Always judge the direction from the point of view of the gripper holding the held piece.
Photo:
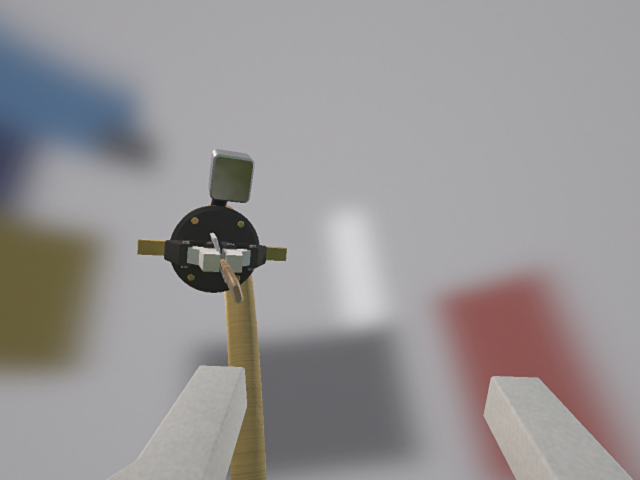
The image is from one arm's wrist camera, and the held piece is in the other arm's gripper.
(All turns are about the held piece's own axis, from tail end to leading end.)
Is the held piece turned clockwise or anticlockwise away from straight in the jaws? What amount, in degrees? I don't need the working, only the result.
clockwise, 19°
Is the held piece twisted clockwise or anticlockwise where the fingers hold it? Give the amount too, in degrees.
clockwise, 19°
